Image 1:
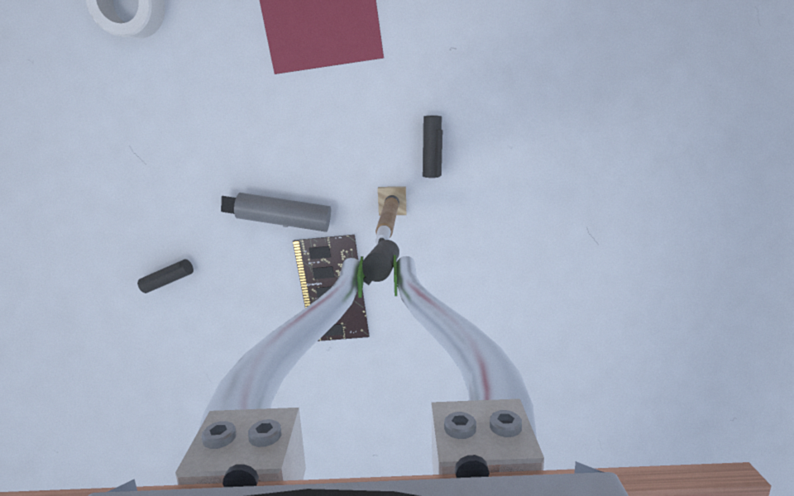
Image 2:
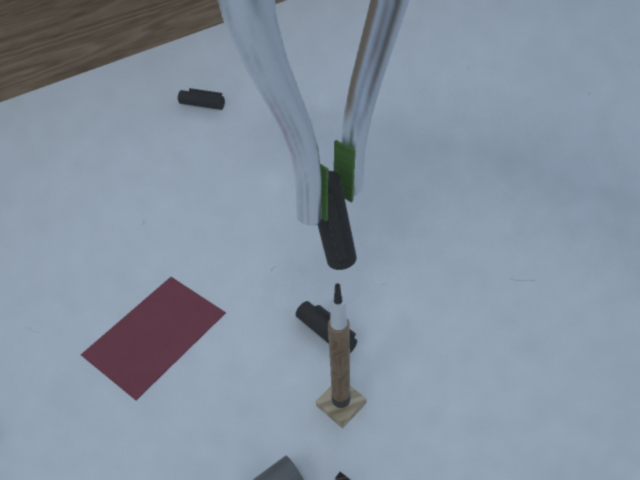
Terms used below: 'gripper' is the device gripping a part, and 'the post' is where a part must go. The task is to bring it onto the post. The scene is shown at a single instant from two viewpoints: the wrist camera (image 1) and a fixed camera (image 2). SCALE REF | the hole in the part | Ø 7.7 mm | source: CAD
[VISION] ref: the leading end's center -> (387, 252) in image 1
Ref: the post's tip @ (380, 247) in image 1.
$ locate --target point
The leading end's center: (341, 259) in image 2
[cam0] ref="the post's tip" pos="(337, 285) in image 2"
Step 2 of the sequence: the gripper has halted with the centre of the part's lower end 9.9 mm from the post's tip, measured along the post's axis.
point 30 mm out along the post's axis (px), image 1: (373, 271)
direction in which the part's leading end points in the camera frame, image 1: [0.08, -0.15, 0.99]
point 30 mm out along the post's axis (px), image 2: (335, 228)
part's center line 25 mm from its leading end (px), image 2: (329, 205)
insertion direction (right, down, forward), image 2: [0.04, 0.68, 0.74]
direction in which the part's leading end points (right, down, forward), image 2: [0.19, 0.73, 0.65]
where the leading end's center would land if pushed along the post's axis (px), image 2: (342, 277)
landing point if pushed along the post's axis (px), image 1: (388, 244)

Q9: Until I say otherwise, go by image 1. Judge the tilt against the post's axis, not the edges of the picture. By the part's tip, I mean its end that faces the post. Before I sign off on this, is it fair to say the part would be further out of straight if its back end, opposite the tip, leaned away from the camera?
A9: No

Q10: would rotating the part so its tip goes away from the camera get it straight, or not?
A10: no

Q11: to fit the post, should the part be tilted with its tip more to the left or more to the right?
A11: left

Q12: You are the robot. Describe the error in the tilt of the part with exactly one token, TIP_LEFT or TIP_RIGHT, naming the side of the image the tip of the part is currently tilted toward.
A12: TIP_RIGHT

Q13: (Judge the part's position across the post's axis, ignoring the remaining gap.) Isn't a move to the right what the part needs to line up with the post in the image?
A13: No

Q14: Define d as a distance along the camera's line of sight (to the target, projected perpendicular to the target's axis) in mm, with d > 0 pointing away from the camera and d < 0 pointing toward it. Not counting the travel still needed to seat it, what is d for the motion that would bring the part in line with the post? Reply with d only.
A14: 2

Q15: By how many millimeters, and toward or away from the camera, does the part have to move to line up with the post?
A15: 2 mm away from the camera.

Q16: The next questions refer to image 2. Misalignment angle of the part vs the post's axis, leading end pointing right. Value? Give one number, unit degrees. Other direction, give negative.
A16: +8.5

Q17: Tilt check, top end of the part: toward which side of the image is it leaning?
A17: Left
